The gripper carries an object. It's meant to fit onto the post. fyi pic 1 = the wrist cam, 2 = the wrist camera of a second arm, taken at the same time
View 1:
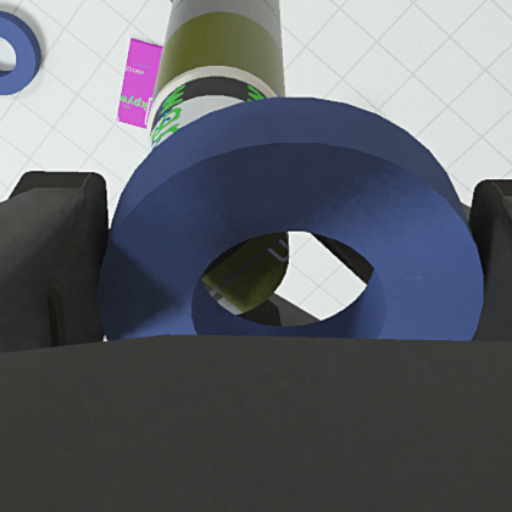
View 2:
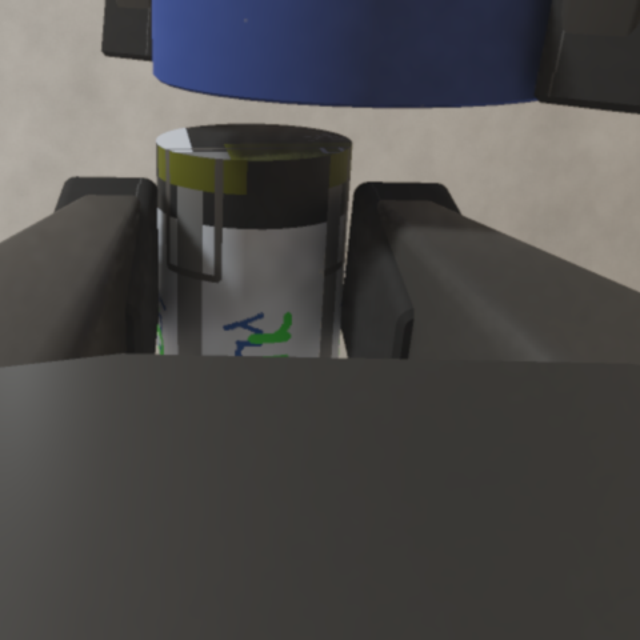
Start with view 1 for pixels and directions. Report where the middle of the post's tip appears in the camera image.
(208, 256)
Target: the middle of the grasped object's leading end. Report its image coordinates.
(285, 258)
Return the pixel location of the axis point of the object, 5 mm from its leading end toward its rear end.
(287, 287)
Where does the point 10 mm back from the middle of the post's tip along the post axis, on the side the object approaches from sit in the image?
(204, 312)
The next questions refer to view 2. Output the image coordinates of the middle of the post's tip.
(253, 140)
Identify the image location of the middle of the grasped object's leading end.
(360, 76)
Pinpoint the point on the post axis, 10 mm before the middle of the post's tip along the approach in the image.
(256, 28)
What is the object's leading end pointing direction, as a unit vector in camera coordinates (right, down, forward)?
[0.00, 0.93, 0.37]
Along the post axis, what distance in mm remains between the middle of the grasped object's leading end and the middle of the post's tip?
6.1 mm
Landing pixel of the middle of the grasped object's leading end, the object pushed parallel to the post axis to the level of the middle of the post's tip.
(355, 145)
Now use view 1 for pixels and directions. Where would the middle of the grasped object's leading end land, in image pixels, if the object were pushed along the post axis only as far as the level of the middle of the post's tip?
(284, 225)
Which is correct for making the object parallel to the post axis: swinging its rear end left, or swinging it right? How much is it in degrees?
0 degrees
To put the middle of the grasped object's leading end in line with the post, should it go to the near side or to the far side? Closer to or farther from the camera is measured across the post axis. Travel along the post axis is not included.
Far side
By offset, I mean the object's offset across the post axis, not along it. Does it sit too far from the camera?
No.
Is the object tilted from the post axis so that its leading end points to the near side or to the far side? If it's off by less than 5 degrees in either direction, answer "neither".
neither
